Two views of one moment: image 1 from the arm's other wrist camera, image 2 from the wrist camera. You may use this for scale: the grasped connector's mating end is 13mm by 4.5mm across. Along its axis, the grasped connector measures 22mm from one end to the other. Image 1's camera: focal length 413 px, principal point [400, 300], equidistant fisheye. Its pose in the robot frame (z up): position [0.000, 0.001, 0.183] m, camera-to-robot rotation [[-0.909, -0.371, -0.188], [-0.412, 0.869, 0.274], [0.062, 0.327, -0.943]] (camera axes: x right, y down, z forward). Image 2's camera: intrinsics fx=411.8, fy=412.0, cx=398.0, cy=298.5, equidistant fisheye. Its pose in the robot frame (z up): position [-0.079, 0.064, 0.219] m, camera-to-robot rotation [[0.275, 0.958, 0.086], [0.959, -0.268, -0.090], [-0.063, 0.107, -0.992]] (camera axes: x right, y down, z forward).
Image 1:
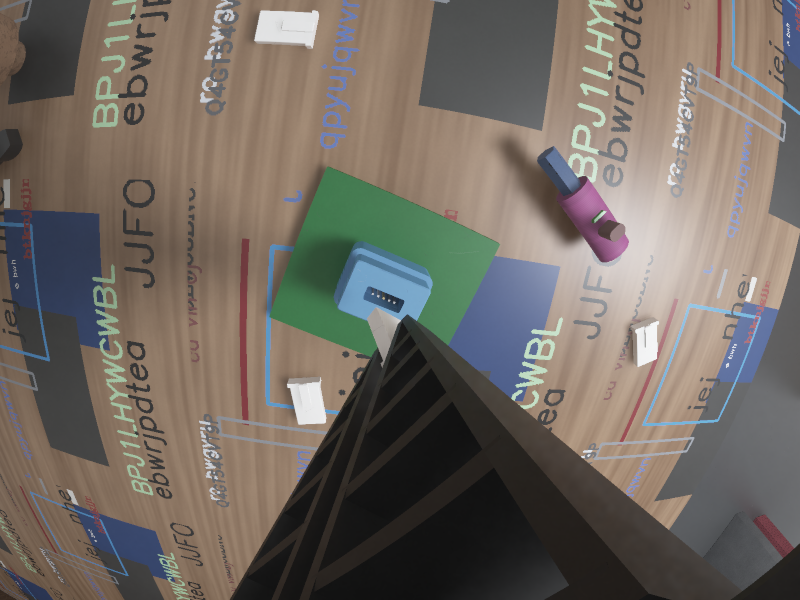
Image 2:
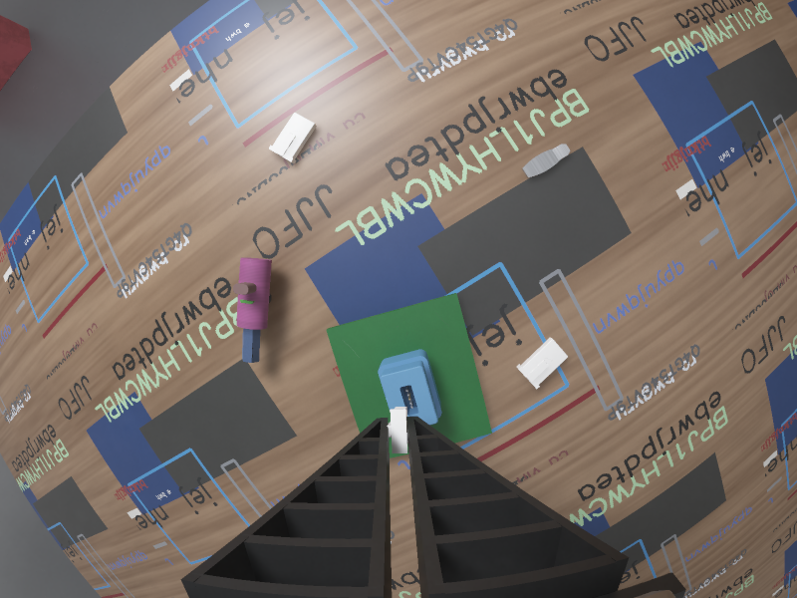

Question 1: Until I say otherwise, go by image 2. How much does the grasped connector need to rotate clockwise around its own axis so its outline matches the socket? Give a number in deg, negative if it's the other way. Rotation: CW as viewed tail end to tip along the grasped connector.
-13
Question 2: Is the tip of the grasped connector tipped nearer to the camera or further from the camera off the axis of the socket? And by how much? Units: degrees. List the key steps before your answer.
If it were straight, the grasped connector would be seen about 24° from end-on
It's seen about 7° from end-on
Its tail end leans 24 - 7 = 17° nearer to the camera, so its tip points further from the camera
=> further, 17 degrees
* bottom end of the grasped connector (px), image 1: [389, 322]
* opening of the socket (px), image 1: [383, 299]
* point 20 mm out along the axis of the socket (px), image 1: [385, 322]
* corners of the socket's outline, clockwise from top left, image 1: [368, 285], [405, 300], [398, 313], [362, 298]
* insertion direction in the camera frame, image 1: [-0.06, -0.33, 0.94]
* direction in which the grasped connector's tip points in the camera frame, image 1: [-0.27, -0.49, 0.83]
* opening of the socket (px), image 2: [409, 400]
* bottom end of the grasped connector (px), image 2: [401, 423]
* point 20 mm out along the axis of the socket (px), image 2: [407, 418]
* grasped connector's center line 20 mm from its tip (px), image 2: [399, 430]
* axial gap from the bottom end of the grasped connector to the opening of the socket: 24.3 mm
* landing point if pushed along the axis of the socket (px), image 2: [404, 401]
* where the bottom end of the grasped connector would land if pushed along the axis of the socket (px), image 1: [386, 294]
